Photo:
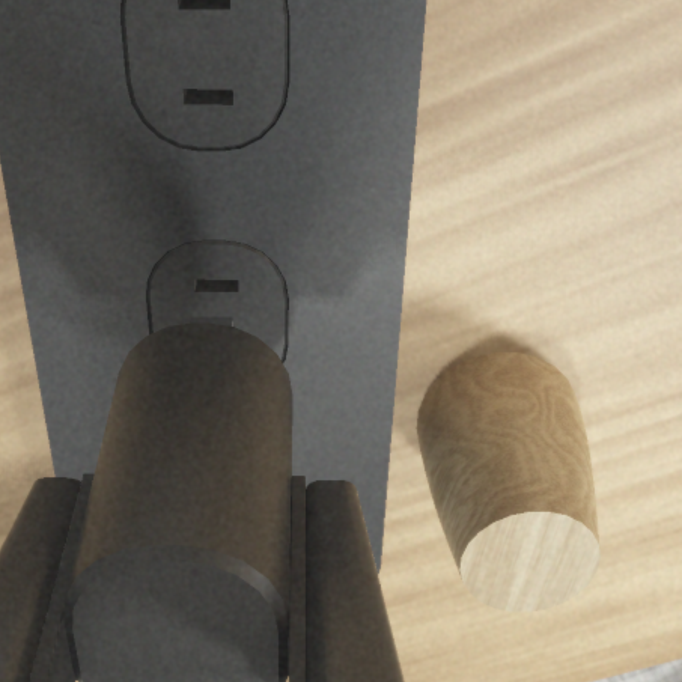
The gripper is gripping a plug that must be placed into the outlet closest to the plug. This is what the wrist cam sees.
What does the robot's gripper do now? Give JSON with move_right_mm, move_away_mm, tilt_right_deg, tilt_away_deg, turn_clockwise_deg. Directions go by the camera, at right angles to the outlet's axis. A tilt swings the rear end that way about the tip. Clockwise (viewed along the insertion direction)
{"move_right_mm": 0.0, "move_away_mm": 0.3, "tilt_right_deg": 0, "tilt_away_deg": 0, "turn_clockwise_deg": 0}
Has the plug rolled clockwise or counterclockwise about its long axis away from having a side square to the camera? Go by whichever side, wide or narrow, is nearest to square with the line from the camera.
Counterclockwise
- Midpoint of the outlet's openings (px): (218, 320)
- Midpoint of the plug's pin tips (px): (213, 355)
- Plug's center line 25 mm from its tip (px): (201, 454)
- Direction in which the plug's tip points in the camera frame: [0.02, -0.65, 0.76]
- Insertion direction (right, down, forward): [0.02, -0.65, 0.76]
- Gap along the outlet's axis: 11.0 mm
